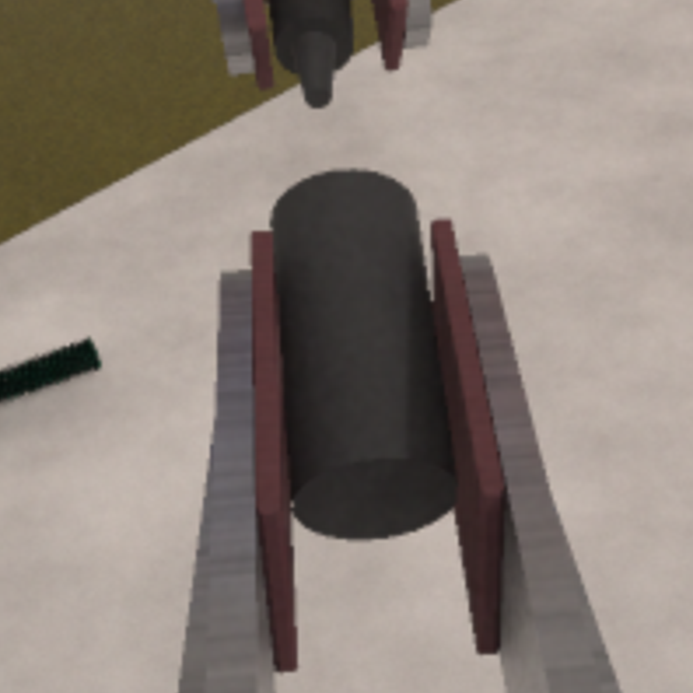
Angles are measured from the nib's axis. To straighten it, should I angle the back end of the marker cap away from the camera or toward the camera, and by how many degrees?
Toward the camera, 2 degrees
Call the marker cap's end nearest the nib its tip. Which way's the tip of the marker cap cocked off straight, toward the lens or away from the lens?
Toward
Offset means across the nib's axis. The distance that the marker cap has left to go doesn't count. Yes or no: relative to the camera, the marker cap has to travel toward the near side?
Yes
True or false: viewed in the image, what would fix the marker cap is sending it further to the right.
False
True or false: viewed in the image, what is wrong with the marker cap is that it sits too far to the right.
True
